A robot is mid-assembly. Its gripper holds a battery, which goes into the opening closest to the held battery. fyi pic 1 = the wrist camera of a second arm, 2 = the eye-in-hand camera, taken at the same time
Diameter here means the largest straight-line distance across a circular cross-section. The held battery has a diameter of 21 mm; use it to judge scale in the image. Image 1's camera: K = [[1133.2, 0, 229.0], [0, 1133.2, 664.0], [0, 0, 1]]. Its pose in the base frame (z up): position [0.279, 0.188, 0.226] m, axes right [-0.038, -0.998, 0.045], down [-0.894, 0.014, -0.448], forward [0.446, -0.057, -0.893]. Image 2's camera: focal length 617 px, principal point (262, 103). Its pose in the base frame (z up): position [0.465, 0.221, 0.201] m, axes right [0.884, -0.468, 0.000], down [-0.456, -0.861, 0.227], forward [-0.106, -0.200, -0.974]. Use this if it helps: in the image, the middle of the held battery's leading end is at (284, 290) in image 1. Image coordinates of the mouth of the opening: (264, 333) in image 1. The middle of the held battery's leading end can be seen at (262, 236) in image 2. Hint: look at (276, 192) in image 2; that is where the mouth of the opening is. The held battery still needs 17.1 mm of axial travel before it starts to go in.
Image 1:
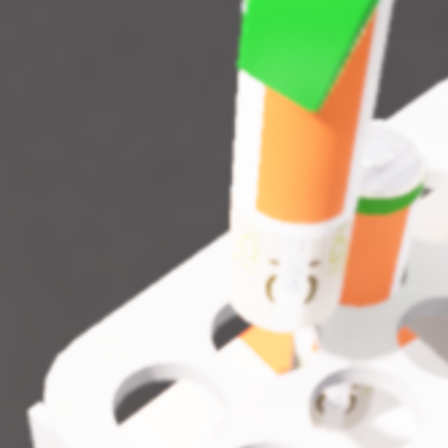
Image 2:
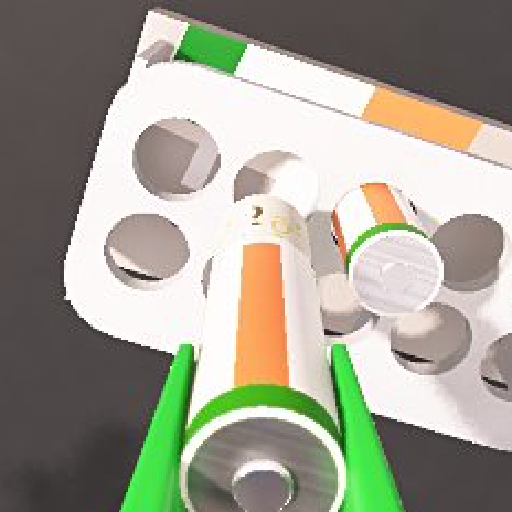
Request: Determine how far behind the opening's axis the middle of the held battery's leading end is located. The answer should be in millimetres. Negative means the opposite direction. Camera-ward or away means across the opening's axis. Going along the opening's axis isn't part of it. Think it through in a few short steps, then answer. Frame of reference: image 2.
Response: Image 2: tip at (262, 236), opening at (276, 192)
Image 1: tip at (284, 290), opening at (264, 333)
Let g be the gap along the axis, d the offset away from image 2's camera, and s the offset to the right in image 2
s ≈ -3.7 mm
In image 2 it looks 9.9 mm out along the axis: 0.36 g + 0.93 d + 0.03 s = 9.9
In image 1 it looks 8.1 mm out along the axis: 0.68 g - 0.24 d + 0.69 s = 8.1
Solving: g = 17.1 mm, d = 4.1 mm
=> 4.1
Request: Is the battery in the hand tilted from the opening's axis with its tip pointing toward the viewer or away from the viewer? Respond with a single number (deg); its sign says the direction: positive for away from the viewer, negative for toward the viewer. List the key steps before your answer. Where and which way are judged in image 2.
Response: If it were straight, the battery would be seen about 25° from end-on
It's seen about 25° from end-on
Its tail end leans 25 - 25 = 0°
=> 0
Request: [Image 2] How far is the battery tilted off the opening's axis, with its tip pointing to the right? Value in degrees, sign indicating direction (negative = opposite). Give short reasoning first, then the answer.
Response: Tip at (262, 236)
50 mm back along its center line: (262, 376)
If it were straight, that would be at (262, 376)
The difference has a component of 0.0 px to the right
At about 6.44 px/mm, that's 0.0 / 6.44 = 0.0 mm
Its tail end leans asin(0.0 / 50) = 0° that way
=> 0
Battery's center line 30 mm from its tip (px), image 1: (300, 154)
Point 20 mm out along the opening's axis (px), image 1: (272, 258)
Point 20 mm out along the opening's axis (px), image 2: (278, 224)
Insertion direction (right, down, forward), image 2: [0.00, -0.23, 0.97]
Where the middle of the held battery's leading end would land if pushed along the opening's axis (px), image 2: (262, 207)
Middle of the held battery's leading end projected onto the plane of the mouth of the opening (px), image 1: (276, 353)
